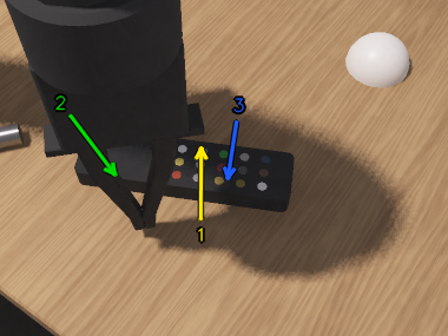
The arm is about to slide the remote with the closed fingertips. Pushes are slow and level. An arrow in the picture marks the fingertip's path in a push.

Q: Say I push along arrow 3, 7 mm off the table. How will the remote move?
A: It slides, and turns clockwise by about 20° (seen from above).
